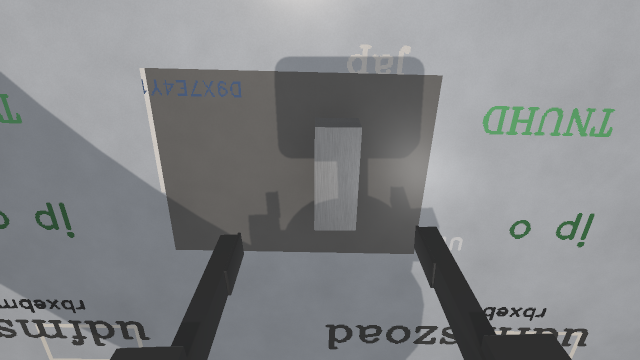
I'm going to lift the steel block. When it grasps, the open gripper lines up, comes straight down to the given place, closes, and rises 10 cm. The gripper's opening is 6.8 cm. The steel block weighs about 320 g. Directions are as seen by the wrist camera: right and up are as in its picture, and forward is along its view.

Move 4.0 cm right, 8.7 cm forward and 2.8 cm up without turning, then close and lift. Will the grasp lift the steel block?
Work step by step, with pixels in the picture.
Open fingertips: [334, 175] and [441, 170]
Their height above the table: 1.4 cm
Way in: a finger hits the steel block at [333, 186].
Answer: No
